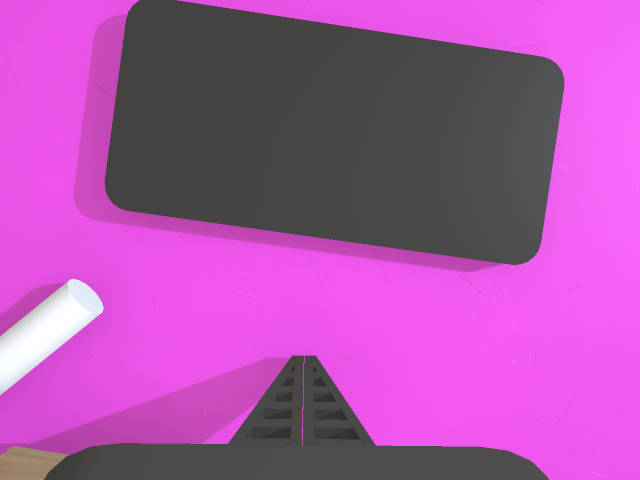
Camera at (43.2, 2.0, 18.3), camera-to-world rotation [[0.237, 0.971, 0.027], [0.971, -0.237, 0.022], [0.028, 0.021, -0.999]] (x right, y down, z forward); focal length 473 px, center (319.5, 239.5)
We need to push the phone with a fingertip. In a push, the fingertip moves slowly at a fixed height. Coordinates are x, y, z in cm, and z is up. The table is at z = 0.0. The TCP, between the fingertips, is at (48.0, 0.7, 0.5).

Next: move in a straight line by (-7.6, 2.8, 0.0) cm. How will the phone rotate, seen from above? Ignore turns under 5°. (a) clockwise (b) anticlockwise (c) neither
c

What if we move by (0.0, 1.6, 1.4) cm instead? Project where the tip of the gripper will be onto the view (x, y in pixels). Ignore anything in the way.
(348, 362)
